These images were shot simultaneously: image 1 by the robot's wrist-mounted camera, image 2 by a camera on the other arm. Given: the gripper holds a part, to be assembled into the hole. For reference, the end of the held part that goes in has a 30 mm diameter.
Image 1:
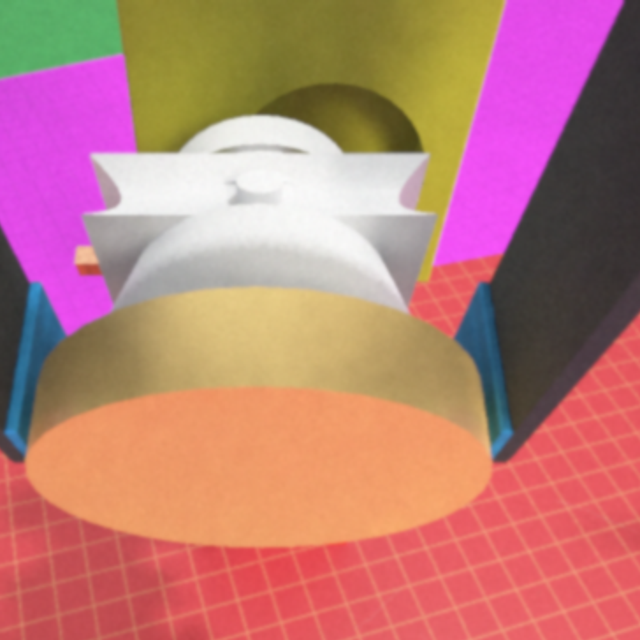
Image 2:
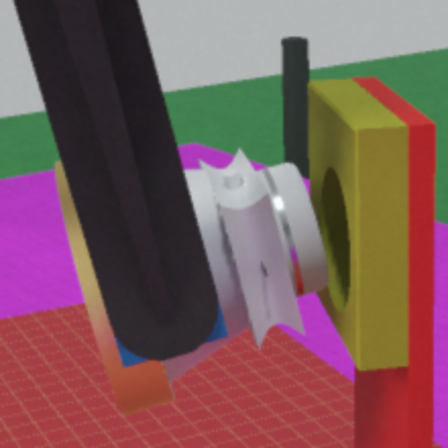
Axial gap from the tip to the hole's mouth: 4 mm
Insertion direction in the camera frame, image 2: [0.98, -0.06, 0.20]
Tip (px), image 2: (309, 224)
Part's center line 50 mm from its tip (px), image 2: (94, 287)
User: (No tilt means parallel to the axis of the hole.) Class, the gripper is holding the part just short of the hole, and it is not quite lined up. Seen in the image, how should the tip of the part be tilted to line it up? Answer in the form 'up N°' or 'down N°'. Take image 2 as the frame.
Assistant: down 11.9°
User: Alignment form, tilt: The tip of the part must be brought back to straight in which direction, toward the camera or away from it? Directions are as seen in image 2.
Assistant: The tip must be brought back 3.5° away from the camera.
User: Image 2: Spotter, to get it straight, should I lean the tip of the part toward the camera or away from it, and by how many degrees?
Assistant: Away from the camera, 3.5°
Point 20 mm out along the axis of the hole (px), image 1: (332, 260)
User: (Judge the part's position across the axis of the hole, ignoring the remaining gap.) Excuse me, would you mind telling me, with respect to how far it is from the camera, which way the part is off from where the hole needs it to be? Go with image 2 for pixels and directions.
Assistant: Too far from the camera
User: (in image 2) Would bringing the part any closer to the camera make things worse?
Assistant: No
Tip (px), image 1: (261, 188)
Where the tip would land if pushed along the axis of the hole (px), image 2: (325, 223)
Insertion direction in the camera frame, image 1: [0.00, -0.80, 0.60]
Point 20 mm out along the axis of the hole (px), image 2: (244, 246)
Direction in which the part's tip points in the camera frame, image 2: [0.95, -0.27, 0.16]
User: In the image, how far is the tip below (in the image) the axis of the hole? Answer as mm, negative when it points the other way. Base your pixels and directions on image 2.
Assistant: -4
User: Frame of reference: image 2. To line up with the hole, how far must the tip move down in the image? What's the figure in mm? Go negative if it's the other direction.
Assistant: 4
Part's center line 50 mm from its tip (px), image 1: (259, 484)
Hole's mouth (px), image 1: (325, 179)
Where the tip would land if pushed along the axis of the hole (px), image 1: (261, 175)
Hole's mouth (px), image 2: (334, 239)
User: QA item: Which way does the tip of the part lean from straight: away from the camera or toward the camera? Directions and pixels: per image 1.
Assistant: The tip leans 12.4° toward the camera.
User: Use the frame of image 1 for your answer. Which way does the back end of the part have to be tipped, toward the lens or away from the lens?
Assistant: Toward the lens
